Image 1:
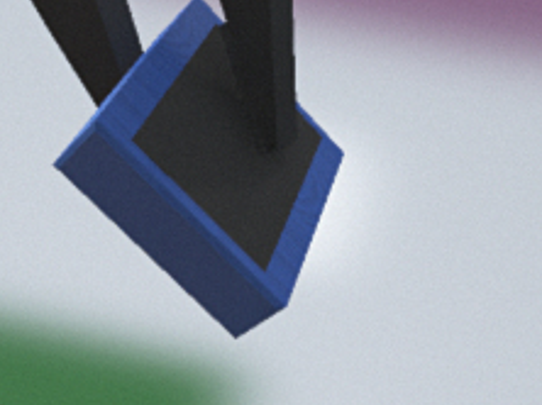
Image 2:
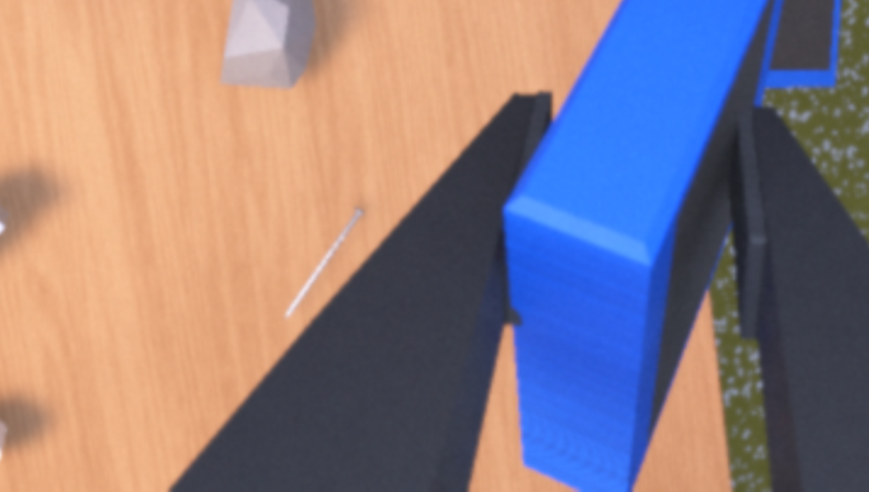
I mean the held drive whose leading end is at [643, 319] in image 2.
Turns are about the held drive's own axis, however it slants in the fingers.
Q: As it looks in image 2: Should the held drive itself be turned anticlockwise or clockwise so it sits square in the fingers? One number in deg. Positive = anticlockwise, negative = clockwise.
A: 19
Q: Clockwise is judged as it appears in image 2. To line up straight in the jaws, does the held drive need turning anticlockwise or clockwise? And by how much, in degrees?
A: 19° anticlockwise
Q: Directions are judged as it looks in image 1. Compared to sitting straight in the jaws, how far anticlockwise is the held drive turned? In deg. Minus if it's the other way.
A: 19
